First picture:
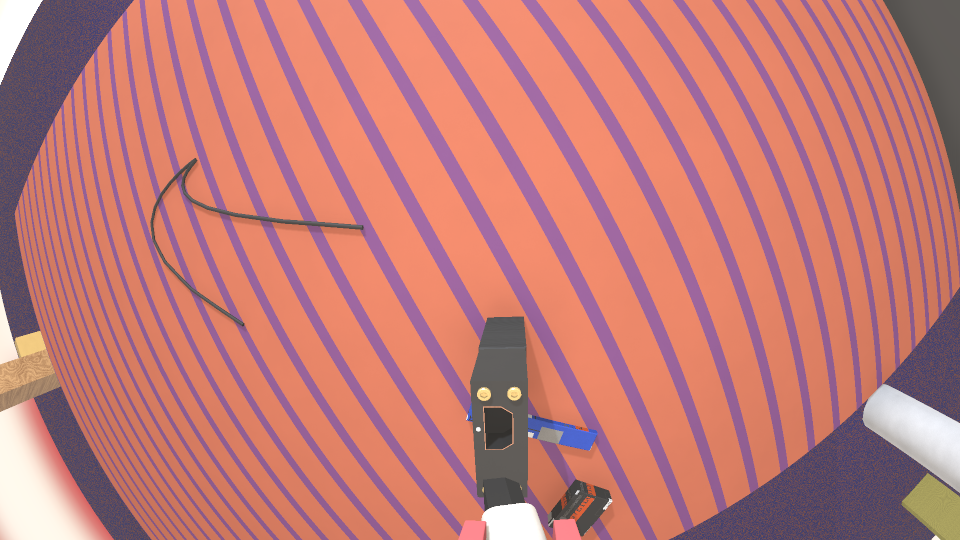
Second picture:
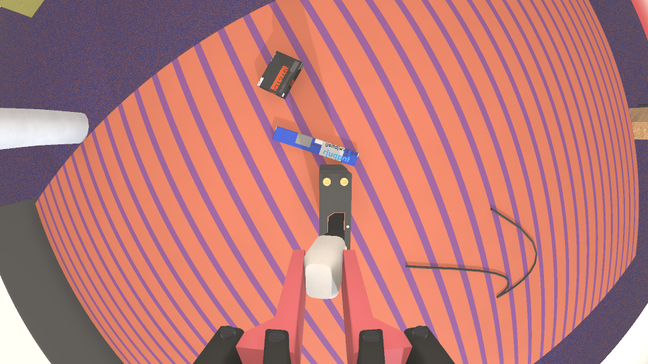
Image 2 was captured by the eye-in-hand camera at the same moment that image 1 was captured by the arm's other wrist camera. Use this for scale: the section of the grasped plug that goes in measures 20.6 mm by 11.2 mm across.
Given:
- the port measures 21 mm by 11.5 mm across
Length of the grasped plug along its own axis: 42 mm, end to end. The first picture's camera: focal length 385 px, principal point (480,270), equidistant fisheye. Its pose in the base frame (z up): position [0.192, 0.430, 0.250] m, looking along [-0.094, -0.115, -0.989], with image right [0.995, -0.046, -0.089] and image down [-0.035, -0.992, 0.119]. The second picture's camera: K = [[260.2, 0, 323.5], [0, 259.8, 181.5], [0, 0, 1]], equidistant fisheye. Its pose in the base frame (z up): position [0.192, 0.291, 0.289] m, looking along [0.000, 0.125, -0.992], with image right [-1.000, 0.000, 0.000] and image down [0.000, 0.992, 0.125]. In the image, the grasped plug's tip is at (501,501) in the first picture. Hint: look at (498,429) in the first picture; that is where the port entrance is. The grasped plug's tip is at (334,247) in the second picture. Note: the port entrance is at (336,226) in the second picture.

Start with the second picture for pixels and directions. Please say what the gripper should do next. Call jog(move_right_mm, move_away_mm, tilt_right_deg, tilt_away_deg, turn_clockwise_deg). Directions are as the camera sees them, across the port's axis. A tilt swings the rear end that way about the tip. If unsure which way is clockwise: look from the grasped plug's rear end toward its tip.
jog(2.7, 2.1, 11, 2, 0)
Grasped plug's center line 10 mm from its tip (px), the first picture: (506,521)
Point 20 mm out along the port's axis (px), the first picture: (496,455)
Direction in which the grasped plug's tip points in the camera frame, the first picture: [-0.11, -0.12, 0.99]
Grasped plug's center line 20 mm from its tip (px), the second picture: (328,261)
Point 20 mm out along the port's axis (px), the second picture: (337,235)
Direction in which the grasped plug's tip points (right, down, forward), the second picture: [0.19, -0.11, 0.97]
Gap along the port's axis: 45.0 mm
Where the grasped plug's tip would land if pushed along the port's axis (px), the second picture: (332,224)
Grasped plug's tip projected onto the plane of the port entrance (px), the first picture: (505,432)

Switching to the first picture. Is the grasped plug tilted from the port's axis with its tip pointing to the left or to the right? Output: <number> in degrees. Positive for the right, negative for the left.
-11

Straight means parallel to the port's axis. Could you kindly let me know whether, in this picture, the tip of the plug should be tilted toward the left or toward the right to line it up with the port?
The tip should be tilted toward the right.
